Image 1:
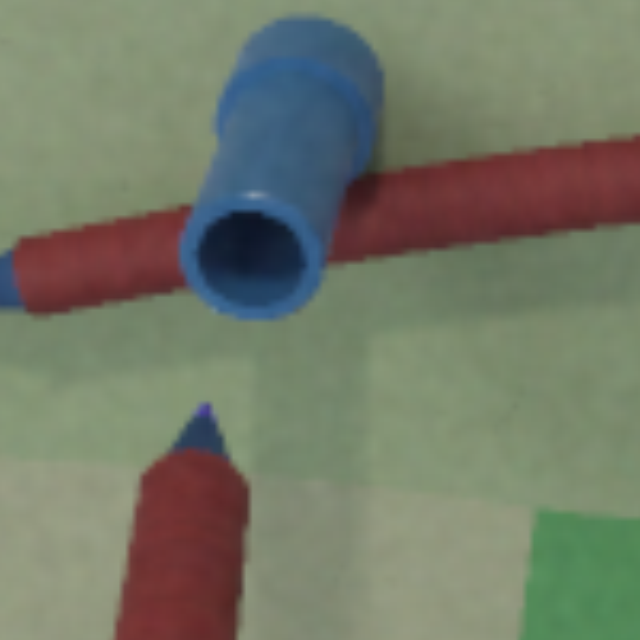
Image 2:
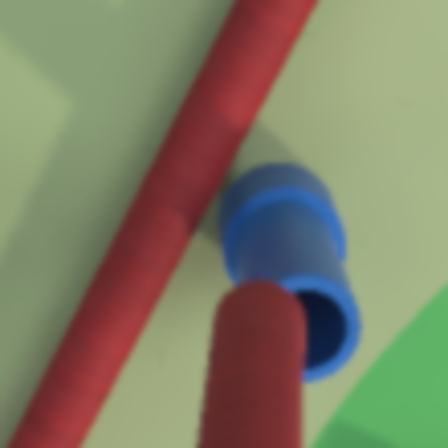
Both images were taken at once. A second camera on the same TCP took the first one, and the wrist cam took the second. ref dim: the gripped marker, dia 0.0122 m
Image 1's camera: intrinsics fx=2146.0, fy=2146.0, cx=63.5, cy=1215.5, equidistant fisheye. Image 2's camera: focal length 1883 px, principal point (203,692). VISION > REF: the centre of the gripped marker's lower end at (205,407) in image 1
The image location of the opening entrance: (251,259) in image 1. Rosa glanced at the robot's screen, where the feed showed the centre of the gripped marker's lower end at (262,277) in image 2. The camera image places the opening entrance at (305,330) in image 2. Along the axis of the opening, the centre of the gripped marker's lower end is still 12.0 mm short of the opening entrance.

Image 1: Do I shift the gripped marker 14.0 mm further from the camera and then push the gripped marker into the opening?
No. That move goes the wrong way. Swing the gripped marker's rear end 6 deg to the left, pivoting on its leading end. Shift the gripped marker 14.0 mm nearer to the camera. Then push it straight in.
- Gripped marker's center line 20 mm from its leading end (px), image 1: (192,505)
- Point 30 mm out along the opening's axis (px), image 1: (210,381)
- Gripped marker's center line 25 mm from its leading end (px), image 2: (257,343)
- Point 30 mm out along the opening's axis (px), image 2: (324,403)
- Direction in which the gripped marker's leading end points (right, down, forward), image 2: [0.05, -0.53, 0.85]
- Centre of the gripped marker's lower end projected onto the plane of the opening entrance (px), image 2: (256,252)
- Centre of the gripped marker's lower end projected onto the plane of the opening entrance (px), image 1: (221,358)
